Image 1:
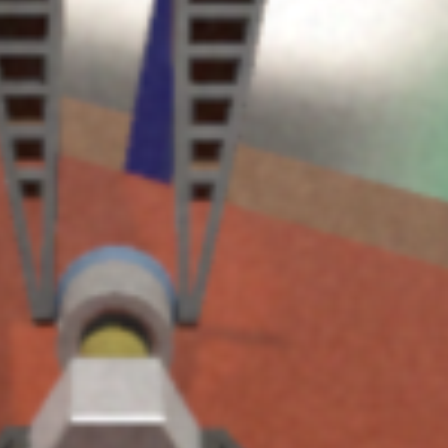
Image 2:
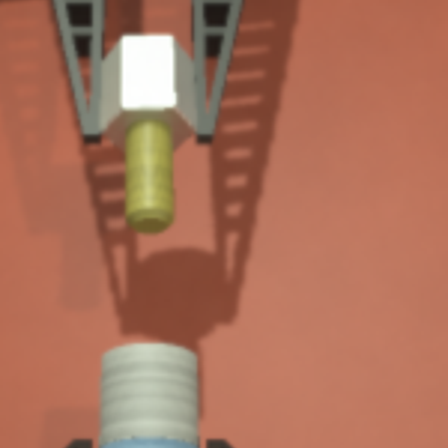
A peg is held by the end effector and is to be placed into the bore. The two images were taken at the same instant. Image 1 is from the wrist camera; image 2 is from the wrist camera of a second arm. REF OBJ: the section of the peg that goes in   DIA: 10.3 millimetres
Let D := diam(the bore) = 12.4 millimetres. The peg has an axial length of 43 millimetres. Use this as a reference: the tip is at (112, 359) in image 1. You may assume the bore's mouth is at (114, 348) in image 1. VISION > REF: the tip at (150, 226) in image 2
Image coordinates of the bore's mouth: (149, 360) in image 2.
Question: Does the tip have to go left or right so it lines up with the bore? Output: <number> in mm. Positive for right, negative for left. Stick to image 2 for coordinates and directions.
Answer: 0
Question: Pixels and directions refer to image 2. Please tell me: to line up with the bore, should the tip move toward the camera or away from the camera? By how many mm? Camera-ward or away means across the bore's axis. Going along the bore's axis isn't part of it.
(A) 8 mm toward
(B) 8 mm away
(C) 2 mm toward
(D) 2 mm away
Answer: B
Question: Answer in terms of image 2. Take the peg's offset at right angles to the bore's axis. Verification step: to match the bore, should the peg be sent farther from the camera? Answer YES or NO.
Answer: YES
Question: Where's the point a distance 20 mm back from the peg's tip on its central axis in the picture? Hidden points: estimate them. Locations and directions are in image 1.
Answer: (114, 413)
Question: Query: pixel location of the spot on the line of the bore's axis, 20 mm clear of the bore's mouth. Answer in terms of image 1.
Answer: (114, 393)
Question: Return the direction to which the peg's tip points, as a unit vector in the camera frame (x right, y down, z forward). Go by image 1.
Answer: [0.01, -0.21, 0.98]
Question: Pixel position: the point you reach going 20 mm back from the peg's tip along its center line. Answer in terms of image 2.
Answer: (149, 146)
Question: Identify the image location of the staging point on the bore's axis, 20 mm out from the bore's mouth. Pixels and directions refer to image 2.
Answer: (149, 271)
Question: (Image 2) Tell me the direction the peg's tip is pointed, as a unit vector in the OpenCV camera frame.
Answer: [0.02, 0.89, -0.46]
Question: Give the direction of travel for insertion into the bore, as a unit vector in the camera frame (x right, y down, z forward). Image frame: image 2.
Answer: [0.00, 0.89, -0.45]
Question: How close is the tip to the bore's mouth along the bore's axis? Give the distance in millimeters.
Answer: 27 mm
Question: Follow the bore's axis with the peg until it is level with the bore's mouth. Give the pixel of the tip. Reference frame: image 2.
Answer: (150, 346)
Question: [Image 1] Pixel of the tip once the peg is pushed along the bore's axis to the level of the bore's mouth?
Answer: (113, 302)
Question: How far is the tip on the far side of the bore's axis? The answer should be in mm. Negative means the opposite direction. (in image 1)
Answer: -8
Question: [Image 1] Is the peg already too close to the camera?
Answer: Yes
